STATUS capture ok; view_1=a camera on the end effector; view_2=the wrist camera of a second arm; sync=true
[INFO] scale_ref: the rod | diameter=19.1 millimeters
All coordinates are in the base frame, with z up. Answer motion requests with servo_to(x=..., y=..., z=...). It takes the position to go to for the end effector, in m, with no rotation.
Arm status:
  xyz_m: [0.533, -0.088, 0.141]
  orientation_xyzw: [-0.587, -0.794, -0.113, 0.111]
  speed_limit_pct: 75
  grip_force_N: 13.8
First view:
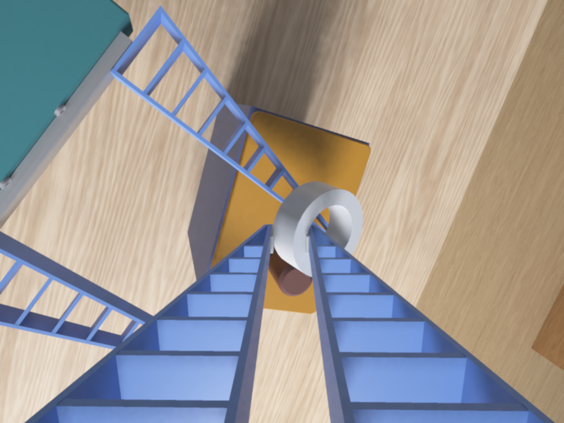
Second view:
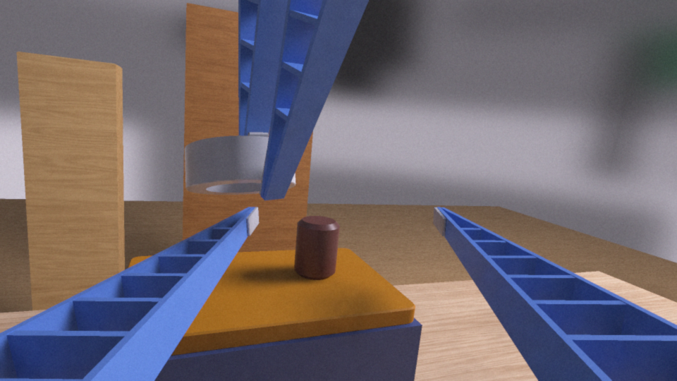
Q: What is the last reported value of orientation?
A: [-0.587, -0.794, -0.113, 0.111]

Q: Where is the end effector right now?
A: [0.533, -0.088, 0.141]
